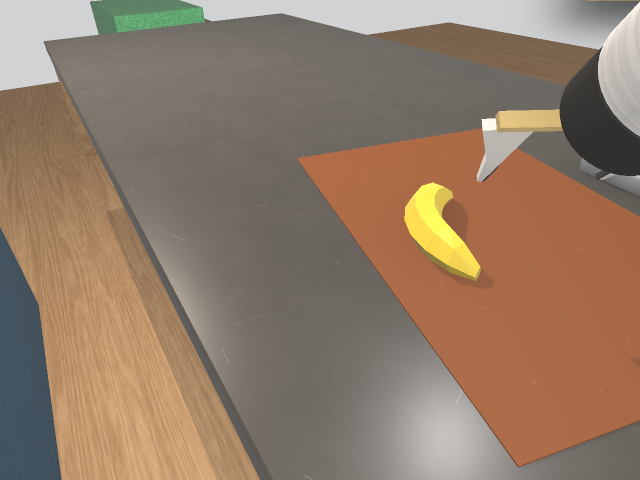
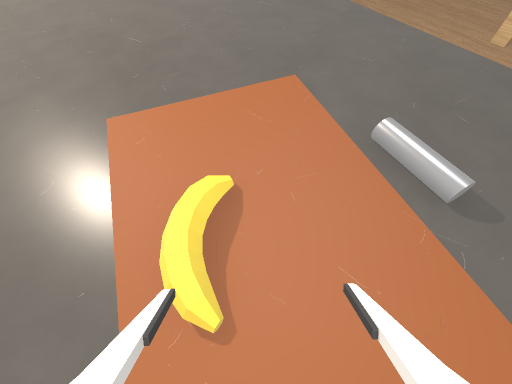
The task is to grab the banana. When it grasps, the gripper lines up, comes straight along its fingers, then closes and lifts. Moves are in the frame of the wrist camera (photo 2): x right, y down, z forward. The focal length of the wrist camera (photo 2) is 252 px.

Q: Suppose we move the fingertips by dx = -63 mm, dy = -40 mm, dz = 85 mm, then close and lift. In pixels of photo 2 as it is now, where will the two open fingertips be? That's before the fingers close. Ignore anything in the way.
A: (130, 198) and (225, 195)

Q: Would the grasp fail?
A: Yes.

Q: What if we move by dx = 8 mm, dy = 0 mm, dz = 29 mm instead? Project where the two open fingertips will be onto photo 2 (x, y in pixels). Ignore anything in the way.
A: (206, 271) and (339, 267)
